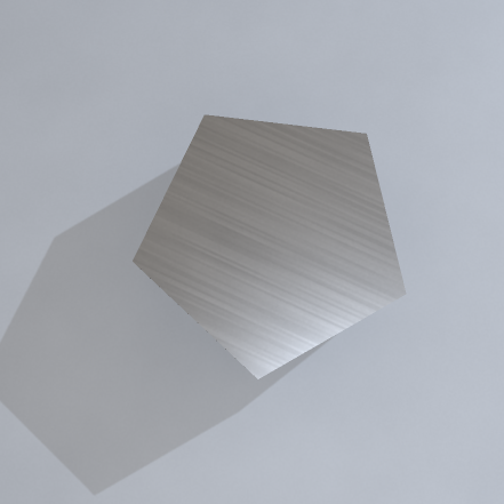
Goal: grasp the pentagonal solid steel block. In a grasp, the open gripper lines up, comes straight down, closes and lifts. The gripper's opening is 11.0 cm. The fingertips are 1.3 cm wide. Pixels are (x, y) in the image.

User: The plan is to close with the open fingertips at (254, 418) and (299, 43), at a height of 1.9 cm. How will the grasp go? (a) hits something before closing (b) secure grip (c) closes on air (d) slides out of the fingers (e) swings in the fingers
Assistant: b
